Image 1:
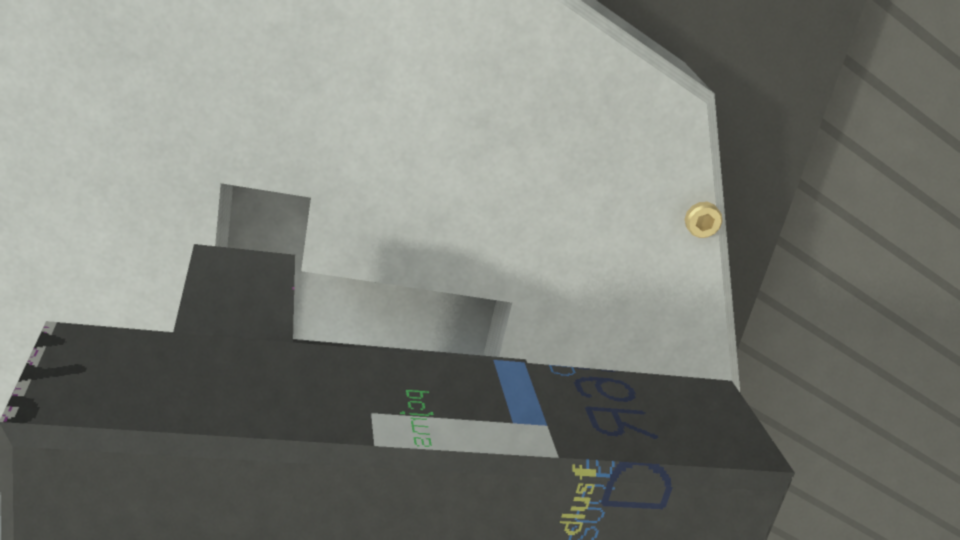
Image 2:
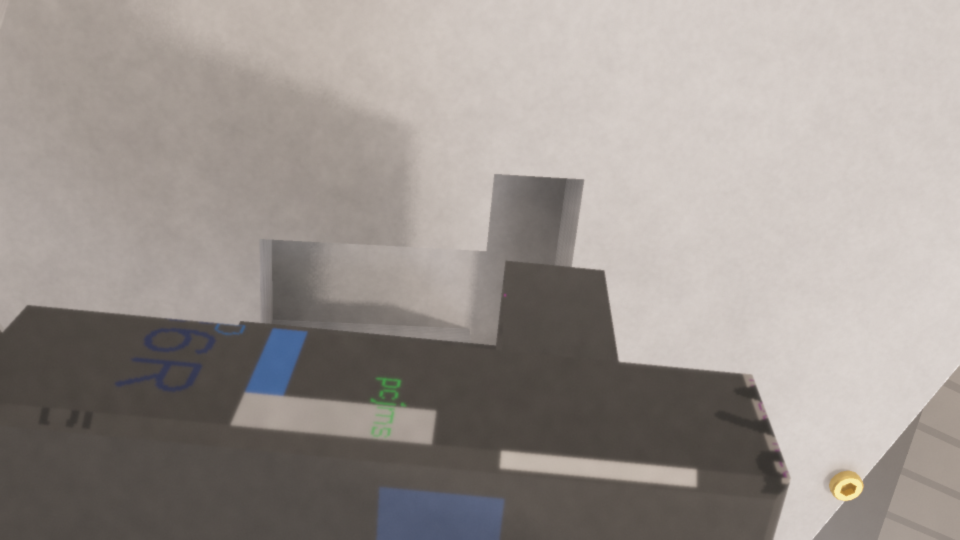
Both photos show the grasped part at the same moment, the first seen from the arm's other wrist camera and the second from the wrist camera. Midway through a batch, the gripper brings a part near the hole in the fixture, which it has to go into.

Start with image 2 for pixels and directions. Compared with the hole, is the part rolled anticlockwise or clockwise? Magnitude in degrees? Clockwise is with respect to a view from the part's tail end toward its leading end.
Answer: 0°
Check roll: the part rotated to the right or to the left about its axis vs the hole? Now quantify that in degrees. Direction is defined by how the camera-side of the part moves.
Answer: 0°
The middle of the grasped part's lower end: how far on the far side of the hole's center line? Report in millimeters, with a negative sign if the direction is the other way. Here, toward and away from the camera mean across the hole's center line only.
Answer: +1.7
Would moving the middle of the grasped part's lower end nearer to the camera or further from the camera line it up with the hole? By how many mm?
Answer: 1.7 mm nearer
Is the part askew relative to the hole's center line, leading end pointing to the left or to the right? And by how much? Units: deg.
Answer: 6° right
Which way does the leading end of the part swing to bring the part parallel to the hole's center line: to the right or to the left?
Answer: Left
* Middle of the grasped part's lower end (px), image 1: (352, 403)
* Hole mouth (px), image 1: (356, 340)
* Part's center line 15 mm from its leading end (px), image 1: (357, 486)
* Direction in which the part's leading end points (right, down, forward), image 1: [-0.16, -0.46, 0.87]
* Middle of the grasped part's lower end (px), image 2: (412, 398)
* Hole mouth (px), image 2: (414, 311)
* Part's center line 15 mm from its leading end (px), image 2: (397, 483)
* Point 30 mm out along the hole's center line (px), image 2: (414, 456)
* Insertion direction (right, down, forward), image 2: [-0.06, -0.46, 0.89]
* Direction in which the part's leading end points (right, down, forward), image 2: [0.04, -0.45, 0.89]
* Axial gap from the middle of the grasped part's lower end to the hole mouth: 17.2 mm
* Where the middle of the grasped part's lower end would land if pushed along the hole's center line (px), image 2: (412, 322)
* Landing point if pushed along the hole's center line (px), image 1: (359, 329)
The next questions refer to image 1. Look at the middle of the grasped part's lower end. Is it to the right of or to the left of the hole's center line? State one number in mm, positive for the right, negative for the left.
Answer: +0.3
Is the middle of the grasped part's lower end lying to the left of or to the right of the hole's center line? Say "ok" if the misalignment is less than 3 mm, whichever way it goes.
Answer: ok
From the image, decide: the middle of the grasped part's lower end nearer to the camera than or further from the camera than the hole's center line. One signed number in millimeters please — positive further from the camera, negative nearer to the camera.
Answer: -1.7
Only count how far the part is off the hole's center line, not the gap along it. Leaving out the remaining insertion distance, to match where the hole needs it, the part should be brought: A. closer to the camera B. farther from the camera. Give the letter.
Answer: B
